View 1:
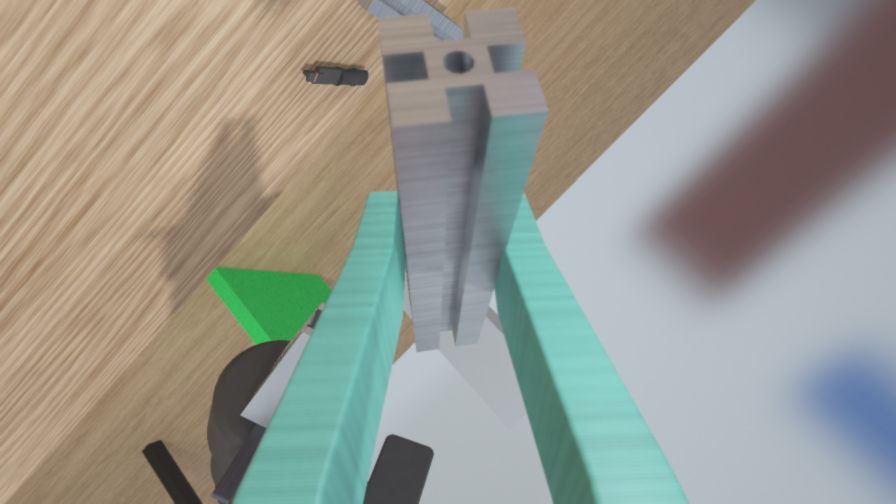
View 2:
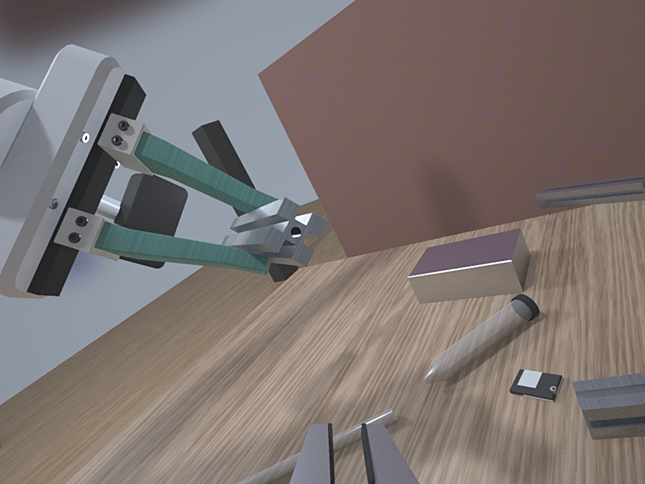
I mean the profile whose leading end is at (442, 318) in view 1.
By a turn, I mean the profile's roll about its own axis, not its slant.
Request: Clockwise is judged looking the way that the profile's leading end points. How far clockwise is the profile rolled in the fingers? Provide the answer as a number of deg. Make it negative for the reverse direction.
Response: -7

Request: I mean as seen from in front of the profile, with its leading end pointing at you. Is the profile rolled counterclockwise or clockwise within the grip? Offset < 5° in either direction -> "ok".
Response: clockwise

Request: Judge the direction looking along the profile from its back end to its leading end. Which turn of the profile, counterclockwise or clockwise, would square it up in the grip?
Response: clockwise

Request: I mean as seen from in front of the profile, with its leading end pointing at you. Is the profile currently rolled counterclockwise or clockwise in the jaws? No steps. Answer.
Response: clockwise
